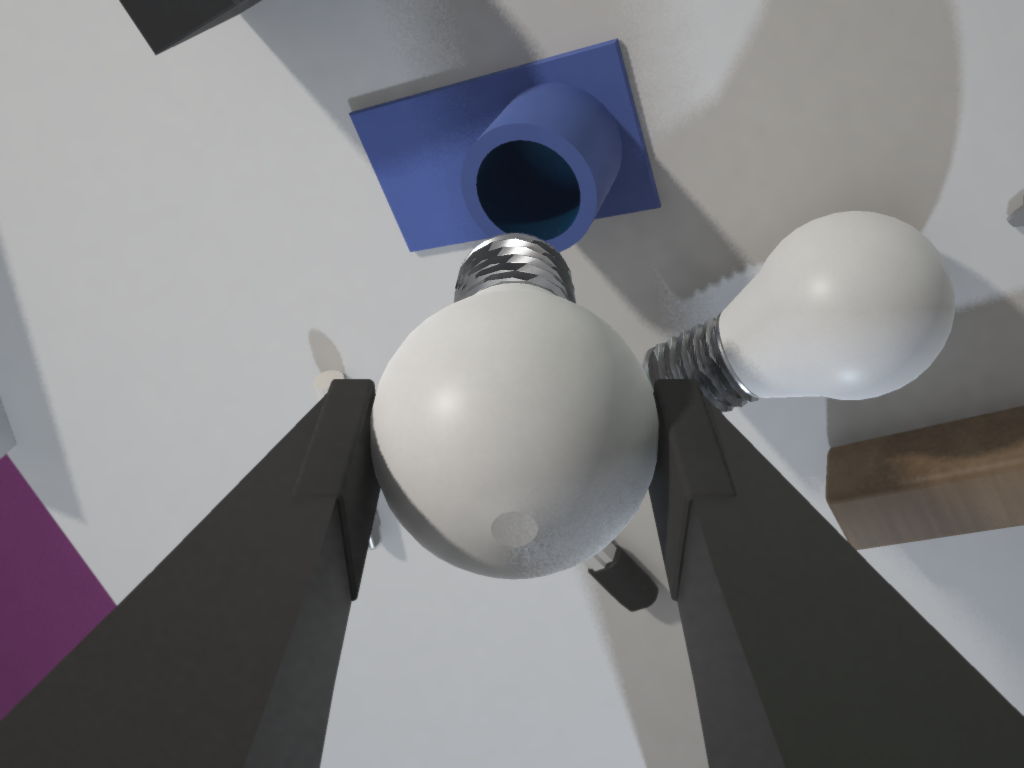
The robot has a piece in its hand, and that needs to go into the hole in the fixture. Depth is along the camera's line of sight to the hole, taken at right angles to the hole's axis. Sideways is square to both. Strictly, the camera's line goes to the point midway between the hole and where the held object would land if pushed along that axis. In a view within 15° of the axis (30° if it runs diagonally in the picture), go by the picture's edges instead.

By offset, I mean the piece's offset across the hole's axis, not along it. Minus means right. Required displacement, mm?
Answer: 9 mm
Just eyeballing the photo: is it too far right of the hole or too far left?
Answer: It's too far right.
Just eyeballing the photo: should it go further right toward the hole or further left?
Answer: It should go further left.
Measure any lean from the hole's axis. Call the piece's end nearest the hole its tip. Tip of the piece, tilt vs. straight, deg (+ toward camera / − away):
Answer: -15°
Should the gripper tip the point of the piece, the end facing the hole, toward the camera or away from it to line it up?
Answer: Toward the camera
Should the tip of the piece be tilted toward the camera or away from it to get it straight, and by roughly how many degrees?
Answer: Toward the camera, 15°
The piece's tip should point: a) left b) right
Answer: b
